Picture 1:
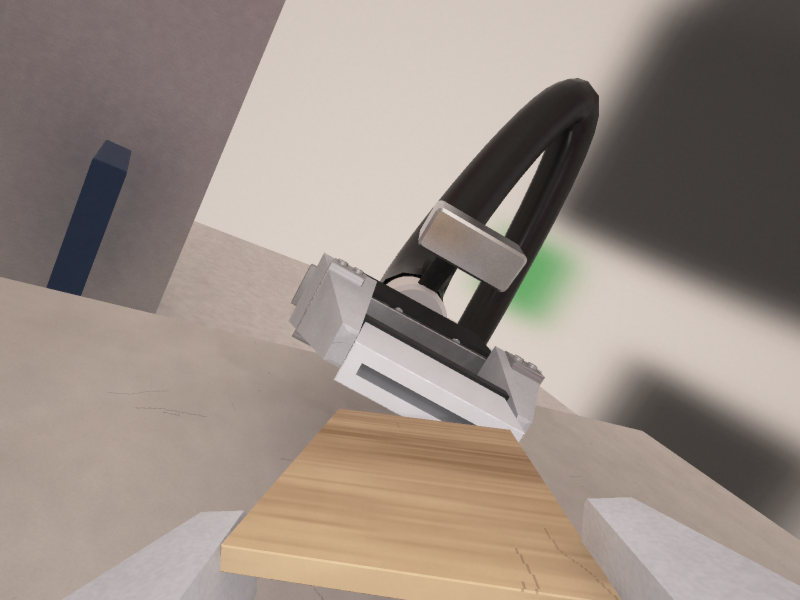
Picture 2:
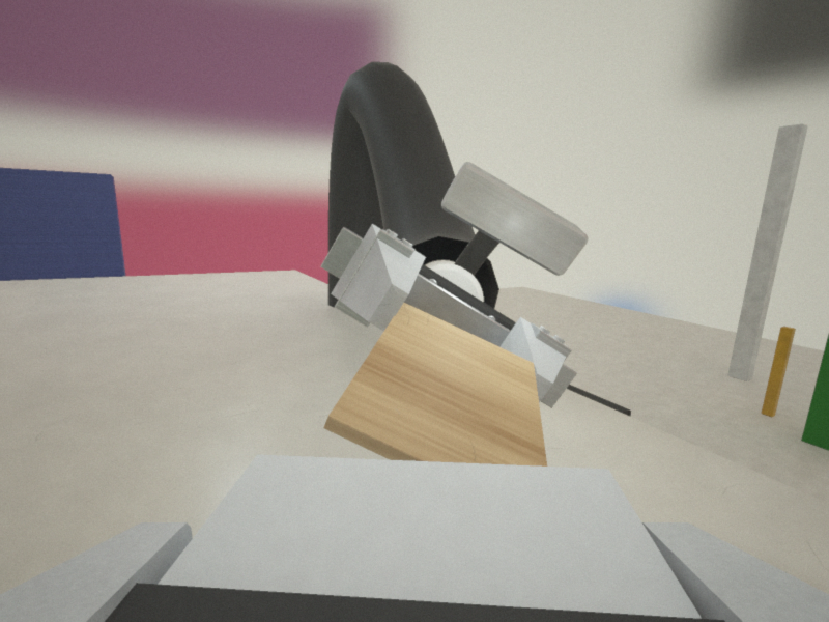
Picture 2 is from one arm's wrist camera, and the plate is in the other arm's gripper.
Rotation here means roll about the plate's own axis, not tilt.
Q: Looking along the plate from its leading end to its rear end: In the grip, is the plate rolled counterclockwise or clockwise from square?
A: Counterclockwise
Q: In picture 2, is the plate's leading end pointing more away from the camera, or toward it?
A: Toward
